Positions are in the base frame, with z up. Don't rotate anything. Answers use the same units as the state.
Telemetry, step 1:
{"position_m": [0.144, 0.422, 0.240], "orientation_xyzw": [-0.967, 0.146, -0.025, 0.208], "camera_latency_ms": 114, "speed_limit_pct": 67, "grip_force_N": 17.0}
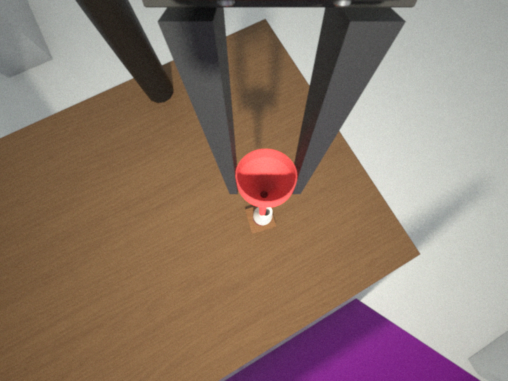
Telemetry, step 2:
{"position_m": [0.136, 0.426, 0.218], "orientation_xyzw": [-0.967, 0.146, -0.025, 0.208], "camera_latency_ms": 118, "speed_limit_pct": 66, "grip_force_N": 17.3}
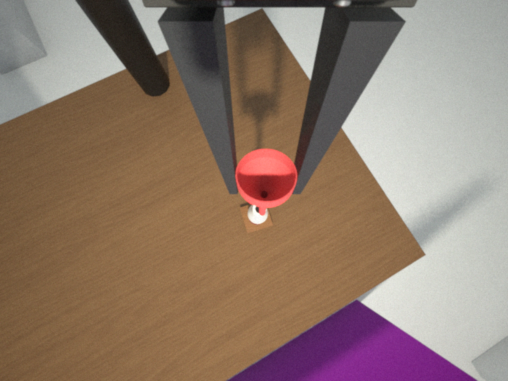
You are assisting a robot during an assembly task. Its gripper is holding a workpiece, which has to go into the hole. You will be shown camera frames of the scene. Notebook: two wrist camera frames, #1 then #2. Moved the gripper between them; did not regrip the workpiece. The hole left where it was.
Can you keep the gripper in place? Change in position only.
[0.000, 0.000, 0.000]

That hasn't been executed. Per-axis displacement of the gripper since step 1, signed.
[-0.008, 0.004, -0.022]

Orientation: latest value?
[-0.967, 0.146, -0.025, 0.208]
